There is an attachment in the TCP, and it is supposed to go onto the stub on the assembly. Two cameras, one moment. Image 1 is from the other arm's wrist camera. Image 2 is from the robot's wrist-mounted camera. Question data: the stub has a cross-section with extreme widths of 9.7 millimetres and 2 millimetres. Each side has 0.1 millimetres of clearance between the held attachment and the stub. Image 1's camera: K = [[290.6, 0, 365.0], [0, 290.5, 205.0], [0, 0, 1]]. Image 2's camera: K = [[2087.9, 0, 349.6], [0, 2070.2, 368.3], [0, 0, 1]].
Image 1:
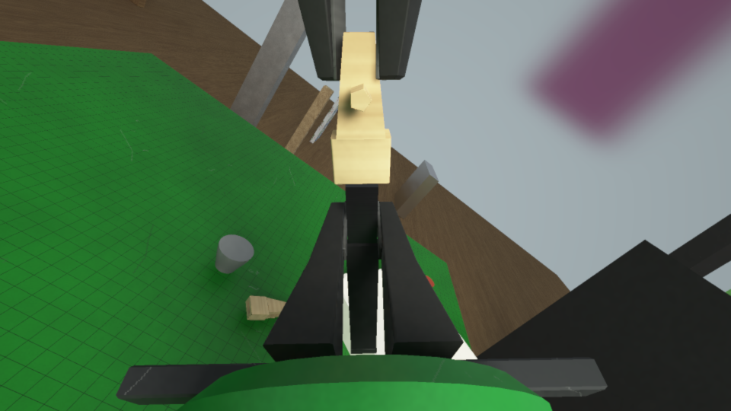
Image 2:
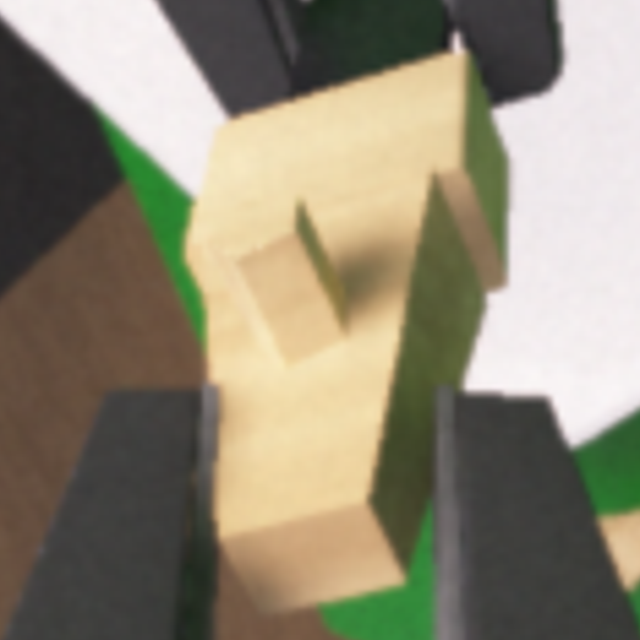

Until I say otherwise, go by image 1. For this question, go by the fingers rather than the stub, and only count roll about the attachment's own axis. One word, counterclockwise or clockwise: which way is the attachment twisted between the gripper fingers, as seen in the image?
counterclockwise

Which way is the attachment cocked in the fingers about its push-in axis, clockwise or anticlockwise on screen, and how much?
anticlockwise, 22°
